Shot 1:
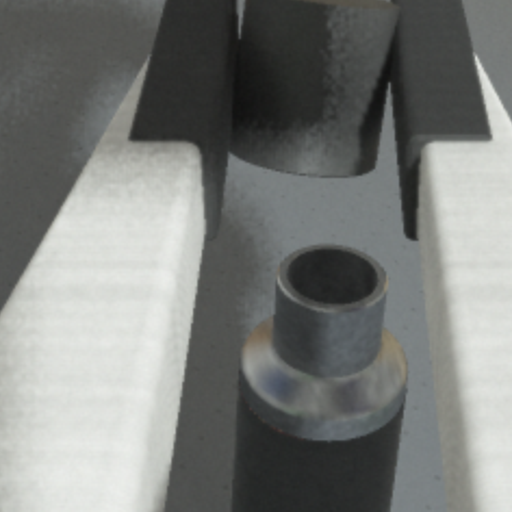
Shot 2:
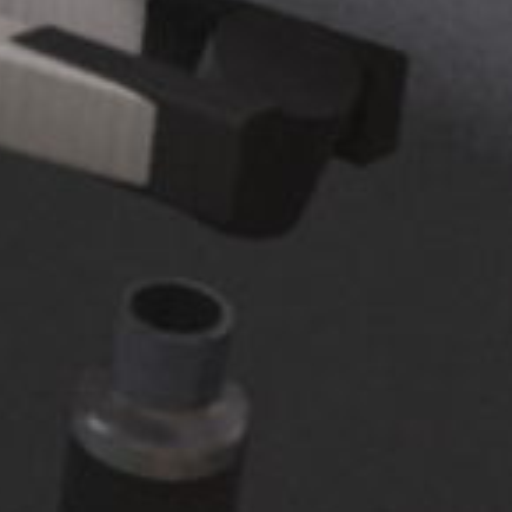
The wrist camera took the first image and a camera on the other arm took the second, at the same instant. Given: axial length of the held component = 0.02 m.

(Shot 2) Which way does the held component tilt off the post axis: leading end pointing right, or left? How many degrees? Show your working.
Leading end at (232, 185)
20 mm back along its center line: (285, 64)
If it were straight, that would be at (254, 38)
The difference has a component of 34.7 px right
At about 8.33 px/mm, that's 34.7 / 8.33 = 4.2 mm
Its tail end leans asin(4.2 / 20) = 12° that way, so its leading end points left
Final answer: 12 deg left
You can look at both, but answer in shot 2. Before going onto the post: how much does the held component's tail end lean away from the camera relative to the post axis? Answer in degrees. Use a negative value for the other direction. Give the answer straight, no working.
-12
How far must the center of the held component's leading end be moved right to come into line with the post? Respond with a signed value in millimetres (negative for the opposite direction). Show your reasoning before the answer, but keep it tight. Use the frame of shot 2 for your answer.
Leading end at (232, 185), post at (176, 307)
Gap along the axis ≈ 16.2 mm
Pushed straight on, it lands at (214, 299)
Its miss has a component of 36.8 px right
Scale that way ≈ 8.0 px/mm
Offset = 36.8 / 8.0 = 4.6 mm
Final answer: -4.6
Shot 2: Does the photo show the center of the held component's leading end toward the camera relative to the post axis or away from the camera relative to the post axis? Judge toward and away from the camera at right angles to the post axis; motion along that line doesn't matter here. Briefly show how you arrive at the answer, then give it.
Shot 2: leading end at (232, 185), post at (176, 307)
Shot 1: leading end at (300, 156), post at (332, 275)
Let g be the gap along the axis, d the offset away from shot 2's camera, and s the offset to the right in shot 2
s ≈ 4.6 mm
In shot 2 it looks 15.6 mm out along the axis: 0.86 g + 0.51 d = 15.6
In shot 1 it looks 14.1 mm out along the axis: 0.8 g - 0.34 d + 0.49 s = 14.1
Solving: g = 16.2 mm, d = 3.3 mm
Final answer: Away
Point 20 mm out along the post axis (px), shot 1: (345, 141)
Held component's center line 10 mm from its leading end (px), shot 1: (311, 78)
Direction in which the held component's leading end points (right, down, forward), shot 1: [-0.14, 0.98, 0.14]
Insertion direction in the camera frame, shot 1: [-0.08, 0.91, 0.42]
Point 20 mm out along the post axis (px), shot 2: (197, 164)
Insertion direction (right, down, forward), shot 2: [-0.13, 0.93, 0.34]
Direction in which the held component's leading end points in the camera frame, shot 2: [-0.32, 0.79, 0.52]
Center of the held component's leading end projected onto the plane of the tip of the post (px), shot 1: (292, 262)
